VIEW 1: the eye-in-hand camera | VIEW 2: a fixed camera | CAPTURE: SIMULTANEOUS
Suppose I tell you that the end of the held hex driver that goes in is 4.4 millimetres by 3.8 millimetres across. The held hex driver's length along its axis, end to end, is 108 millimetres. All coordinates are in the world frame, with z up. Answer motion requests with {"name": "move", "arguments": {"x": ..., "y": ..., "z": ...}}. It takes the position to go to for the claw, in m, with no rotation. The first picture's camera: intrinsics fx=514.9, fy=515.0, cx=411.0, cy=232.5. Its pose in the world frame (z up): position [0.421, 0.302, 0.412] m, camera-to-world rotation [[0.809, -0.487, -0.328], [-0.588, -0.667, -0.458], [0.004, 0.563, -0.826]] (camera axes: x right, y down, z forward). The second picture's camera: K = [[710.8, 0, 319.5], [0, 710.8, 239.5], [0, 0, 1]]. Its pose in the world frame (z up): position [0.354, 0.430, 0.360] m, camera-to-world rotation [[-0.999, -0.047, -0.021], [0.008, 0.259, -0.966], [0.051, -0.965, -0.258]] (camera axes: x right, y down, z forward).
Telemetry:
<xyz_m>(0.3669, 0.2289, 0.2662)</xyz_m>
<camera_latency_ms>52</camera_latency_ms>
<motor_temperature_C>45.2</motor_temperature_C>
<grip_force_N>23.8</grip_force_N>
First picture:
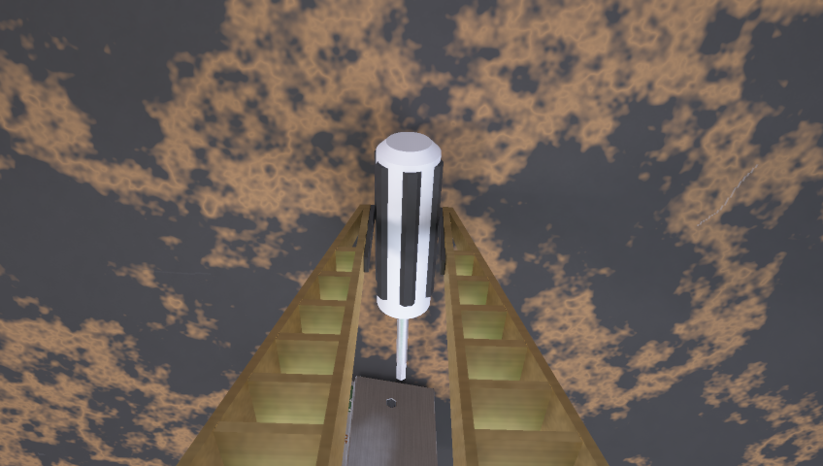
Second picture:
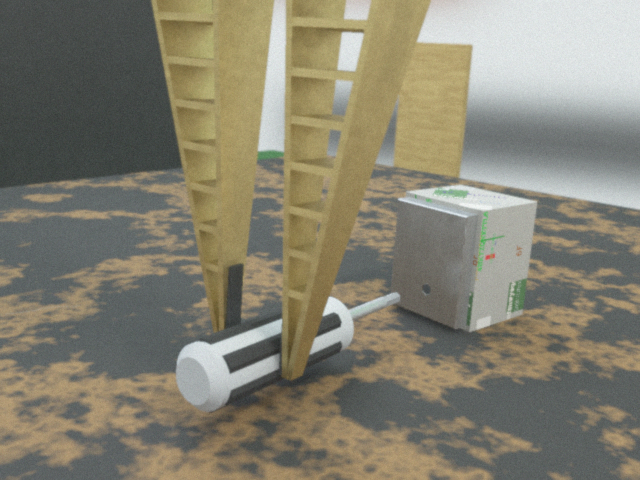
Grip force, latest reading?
23.8 N
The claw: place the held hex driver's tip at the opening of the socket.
{"name": "move", "arguments": {"x": 0.3533, "y": 0.2176, "z": 0.2662}}
